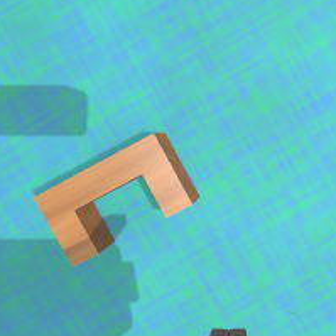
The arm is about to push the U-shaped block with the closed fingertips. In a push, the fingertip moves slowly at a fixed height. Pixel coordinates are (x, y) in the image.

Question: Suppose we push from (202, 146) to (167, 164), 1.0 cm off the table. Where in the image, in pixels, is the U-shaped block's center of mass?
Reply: (117, 190)

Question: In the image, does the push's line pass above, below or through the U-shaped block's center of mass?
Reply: Through it

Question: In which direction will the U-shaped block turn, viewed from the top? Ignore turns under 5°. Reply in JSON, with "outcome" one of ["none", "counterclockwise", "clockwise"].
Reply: {"outcome": "none"}
